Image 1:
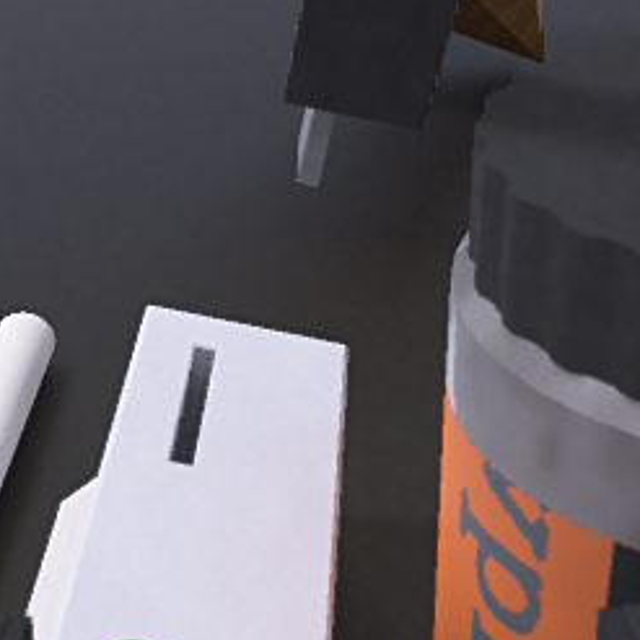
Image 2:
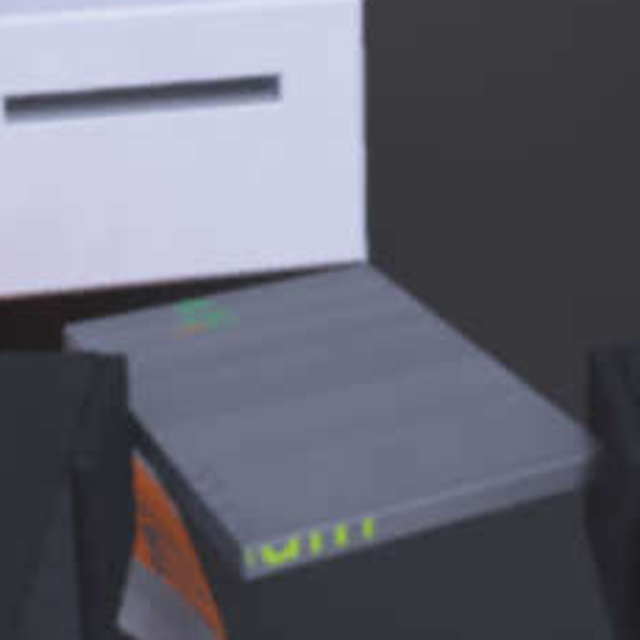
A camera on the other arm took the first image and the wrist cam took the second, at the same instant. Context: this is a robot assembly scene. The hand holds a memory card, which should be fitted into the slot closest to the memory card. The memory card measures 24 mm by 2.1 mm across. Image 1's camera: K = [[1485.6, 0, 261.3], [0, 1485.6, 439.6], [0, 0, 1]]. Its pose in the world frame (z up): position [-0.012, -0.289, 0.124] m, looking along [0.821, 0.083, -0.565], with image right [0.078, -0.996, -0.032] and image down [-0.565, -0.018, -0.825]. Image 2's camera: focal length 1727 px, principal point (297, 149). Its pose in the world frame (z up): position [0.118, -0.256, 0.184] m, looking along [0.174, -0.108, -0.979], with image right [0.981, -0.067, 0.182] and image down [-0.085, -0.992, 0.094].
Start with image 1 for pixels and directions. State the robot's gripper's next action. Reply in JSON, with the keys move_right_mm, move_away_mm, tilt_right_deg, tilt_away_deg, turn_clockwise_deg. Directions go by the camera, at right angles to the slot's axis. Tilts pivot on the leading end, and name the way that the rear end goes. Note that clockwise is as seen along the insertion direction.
{"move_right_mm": -6.8, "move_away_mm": -2.0, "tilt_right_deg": -1, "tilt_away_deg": -14, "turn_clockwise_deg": 0}
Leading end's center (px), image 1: (307, 163)
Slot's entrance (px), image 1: (194, 401)
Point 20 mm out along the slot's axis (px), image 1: (224, 249)
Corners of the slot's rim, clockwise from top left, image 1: (195, 344), (216, 348), (193, 464), (169, 460)
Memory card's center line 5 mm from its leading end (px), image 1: (318, 116)
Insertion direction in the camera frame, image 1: [-0.19, 0.80, 0.57]
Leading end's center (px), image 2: (221, 306)
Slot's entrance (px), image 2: (144, 100)
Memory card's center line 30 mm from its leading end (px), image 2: (419, 497)
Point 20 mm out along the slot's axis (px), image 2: (172, 173)
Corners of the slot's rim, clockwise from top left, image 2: (3, 97), (280, 75), (280, 103), (5, 126)
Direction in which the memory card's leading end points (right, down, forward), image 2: [-0.42, -0.29, 0.86]
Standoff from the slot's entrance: 31 mm
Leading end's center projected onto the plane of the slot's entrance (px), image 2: (169, 171)
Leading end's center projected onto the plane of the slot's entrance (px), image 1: (253, 403)
